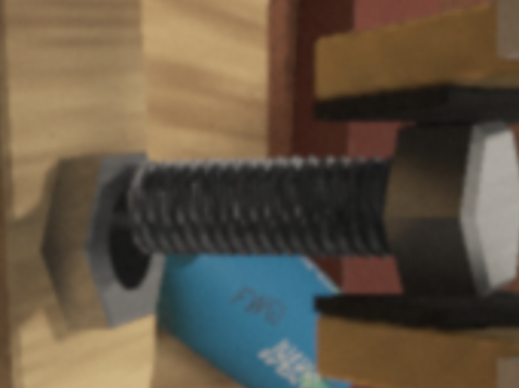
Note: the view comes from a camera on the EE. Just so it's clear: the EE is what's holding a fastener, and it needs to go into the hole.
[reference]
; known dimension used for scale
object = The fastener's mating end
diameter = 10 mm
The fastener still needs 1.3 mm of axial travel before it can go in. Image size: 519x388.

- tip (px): (149, 207)
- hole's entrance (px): (131, 238)
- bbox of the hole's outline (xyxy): [108, 186, 153, 291]
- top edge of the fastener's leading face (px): (149, 160)
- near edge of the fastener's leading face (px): (126, 207)
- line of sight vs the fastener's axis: 61.5 degrees
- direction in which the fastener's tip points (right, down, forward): [-0.87, 0.00, 0.49]
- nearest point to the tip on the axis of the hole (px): (143, 239)
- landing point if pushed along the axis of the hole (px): (137, 207)

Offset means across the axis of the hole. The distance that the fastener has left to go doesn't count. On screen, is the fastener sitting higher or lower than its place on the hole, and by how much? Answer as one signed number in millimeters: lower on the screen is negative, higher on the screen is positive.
+3.2 mm
